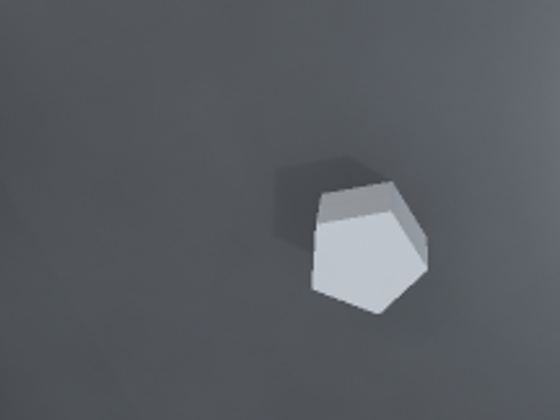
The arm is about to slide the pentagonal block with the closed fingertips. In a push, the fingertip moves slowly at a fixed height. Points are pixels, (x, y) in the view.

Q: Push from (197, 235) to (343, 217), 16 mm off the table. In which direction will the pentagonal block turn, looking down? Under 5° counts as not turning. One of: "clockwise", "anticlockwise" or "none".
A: clockwise

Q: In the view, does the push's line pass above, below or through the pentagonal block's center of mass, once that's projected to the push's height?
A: Above it

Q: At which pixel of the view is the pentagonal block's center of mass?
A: (366, 246)

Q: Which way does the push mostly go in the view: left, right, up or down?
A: right
